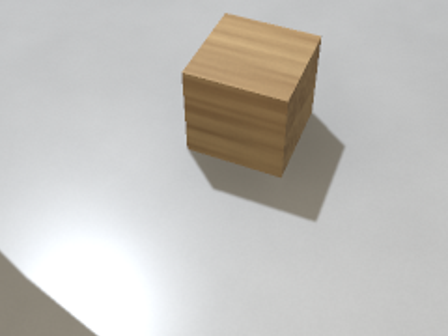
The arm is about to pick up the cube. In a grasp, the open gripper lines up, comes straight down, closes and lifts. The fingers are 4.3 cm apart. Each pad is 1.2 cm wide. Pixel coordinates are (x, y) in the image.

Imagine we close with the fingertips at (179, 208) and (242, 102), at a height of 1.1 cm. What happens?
A finger hits the cube on the way in.
